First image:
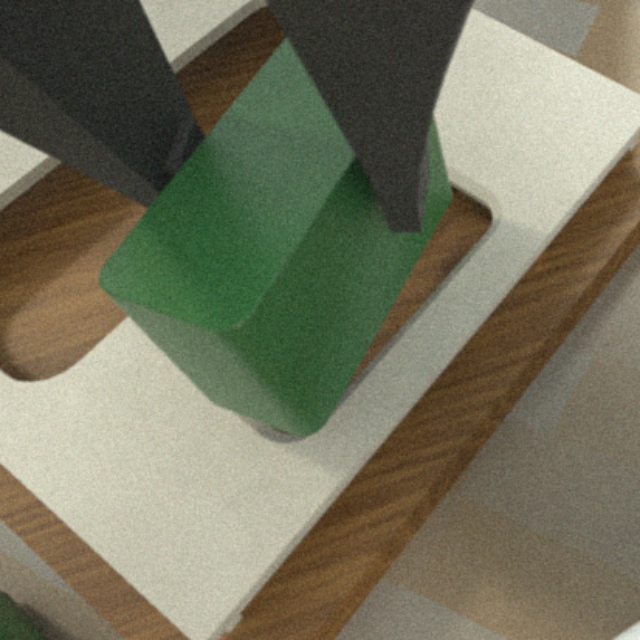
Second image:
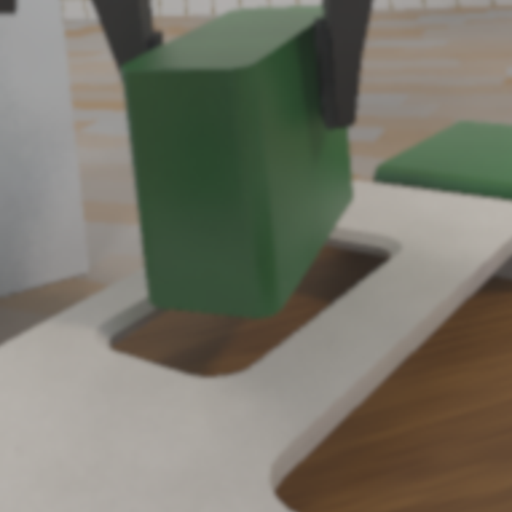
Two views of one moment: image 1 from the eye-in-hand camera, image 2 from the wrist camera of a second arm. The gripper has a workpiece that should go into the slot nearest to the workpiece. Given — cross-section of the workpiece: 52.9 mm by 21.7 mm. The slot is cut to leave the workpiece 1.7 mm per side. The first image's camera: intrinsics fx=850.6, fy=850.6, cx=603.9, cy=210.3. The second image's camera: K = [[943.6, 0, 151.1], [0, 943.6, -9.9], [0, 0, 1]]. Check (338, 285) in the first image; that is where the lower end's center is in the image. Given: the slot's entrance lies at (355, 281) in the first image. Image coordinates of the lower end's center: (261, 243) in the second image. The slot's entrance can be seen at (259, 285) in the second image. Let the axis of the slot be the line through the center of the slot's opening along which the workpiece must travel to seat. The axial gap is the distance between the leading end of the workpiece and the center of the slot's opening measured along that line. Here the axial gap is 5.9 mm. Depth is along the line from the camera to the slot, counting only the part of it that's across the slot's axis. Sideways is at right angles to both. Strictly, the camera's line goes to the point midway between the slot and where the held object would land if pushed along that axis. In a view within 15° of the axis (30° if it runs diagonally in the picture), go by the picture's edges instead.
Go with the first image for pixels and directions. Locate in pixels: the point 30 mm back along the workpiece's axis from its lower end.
(289, 184)
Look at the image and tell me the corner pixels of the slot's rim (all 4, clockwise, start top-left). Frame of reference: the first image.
(190, 363), (406, 150), (503, 208), (293, 443)
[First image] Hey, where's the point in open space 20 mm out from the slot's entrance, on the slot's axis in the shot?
(325, 224)
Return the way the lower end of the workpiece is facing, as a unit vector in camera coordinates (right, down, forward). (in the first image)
[-0.02, 0.57, 0.82]
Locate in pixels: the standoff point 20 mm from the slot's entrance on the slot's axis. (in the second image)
(249, 171)
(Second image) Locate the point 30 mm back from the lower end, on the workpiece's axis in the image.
(244, 75)
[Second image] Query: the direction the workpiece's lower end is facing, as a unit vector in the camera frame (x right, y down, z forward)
[0.11, 0.99, 0.12]
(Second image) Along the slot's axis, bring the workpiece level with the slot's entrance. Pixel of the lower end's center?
(264, 276)
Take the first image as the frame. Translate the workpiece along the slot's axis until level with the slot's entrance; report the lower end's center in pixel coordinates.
(347, 300)
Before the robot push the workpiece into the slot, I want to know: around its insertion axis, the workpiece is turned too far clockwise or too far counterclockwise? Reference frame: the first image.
Too far counterclockwise
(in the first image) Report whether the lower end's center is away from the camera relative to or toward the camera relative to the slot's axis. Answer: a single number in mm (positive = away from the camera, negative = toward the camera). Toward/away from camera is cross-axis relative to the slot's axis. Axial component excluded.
-3
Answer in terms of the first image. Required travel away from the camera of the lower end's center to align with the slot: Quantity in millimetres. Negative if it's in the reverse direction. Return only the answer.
3
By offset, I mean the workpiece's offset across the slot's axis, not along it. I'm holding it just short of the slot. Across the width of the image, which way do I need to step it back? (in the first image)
To the right.
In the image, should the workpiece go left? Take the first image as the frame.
No
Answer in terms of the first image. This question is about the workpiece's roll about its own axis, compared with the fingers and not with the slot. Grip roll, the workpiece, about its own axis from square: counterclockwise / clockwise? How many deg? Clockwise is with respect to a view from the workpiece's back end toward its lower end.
Clockwise, 20 deg
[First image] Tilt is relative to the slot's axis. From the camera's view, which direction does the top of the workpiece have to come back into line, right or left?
Left
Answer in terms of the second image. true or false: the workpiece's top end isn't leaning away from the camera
true
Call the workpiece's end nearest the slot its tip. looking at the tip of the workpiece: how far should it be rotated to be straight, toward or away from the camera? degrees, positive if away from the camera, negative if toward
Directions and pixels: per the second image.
-2°
